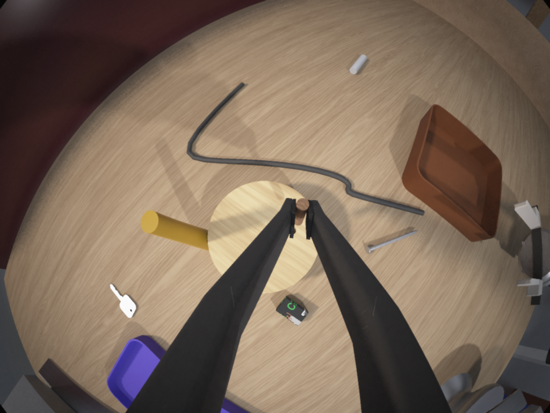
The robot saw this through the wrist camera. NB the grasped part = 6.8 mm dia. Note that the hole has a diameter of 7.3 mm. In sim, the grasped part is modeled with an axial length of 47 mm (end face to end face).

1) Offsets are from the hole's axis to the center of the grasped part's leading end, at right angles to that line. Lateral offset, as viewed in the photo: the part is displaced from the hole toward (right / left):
Right
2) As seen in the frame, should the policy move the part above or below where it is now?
Below
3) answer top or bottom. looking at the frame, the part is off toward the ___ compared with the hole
top
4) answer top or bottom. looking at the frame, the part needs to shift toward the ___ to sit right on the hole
bottom
